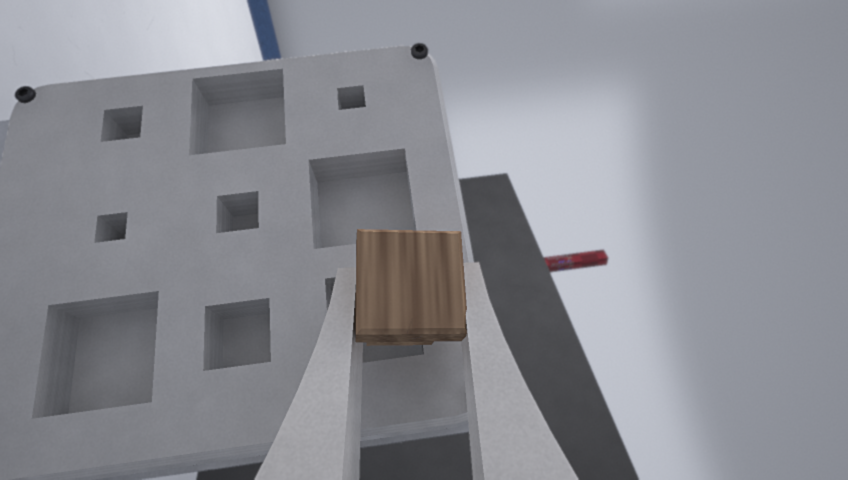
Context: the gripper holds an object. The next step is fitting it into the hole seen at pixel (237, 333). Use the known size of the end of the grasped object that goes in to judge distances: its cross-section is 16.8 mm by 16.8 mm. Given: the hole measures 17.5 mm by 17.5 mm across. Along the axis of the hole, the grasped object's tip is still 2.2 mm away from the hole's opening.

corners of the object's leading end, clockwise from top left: [370, 287], [424, 287], [427, 342], [370, 342]
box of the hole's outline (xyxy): [203, 297, 270, 371]
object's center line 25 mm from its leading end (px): [409, 285]
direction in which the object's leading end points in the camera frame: [-0.14, 0.39, 0.91]
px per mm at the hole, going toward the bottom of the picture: 3.8
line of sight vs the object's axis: 16°
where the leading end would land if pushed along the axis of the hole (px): [398, 316]
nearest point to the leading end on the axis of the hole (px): [234, 331]
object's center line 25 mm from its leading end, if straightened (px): [392, 285]
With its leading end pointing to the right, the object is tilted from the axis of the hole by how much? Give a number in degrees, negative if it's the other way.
-9
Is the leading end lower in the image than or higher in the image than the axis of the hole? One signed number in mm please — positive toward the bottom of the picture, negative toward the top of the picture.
-5
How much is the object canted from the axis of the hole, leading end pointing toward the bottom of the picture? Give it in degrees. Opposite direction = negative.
0
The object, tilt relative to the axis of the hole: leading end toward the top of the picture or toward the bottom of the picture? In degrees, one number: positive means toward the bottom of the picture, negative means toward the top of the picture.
0
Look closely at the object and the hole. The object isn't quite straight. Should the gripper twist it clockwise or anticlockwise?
anticlockwise
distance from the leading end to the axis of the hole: 43 mm
